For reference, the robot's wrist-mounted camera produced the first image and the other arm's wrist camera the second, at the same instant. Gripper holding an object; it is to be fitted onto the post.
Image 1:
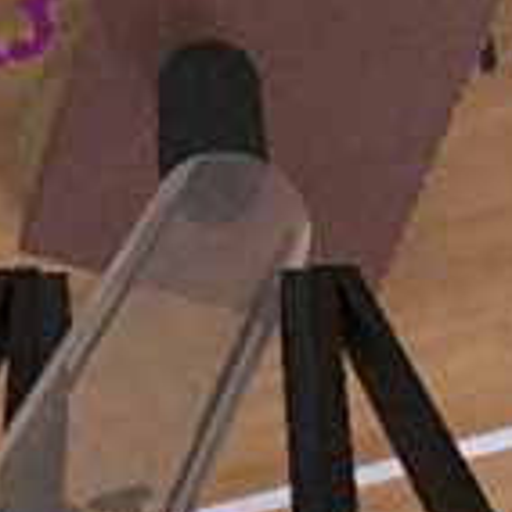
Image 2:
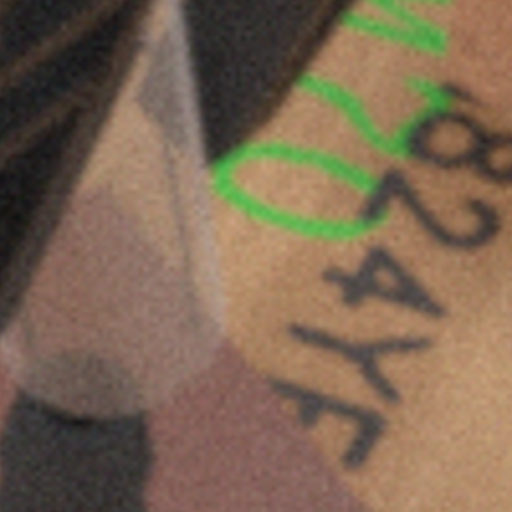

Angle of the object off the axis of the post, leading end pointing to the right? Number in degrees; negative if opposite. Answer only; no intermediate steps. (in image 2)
10.0
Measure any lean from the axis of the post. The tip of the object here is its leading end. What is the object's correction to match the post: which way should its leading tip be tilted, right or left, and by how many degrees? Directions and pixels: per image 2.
Left, 10.0 degrees
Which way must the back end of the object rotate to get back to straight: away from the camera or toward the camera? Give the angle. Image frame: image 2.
Away from the camera, 9.5°
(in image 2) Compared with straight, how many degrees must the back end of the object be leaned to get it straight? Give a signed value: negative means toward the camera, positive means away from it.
+9.5°
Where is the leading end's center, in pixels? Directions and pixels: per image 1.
[231, 225]
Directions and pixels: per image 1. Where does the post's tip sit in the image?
[214, 185]
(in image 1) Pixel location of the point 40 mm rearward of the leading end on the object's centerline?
[90, 495]
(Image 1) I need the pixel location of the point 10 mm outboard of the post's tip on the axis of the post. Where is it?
[217, 242]
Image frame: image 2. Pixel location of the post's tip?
[80, 398]
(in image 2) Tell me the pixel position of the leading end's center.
[111, 321]
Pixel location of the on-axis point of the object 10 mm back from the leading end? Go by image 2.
[88, 213]
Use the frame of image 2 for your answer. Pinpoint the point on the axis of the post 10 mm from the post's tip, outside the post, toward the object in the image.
[93, 274]
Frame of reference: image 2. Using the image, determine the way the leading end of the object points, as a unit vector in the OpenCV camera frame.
[0.13, 0.52, 0.84]
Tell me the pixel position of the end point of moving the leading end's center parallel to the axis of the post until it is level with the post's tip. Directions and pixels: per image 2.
[103, 393]
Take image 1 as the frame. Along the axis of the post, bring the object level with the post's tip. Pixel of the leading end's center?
[228, 192]
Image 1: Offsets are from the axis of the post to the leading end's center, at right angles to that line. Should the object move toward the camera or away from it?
toward
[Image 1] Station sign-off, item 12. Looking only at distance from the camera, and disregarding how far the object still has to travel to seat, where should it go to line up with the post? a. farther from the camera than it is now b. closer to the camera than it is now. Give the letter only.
b
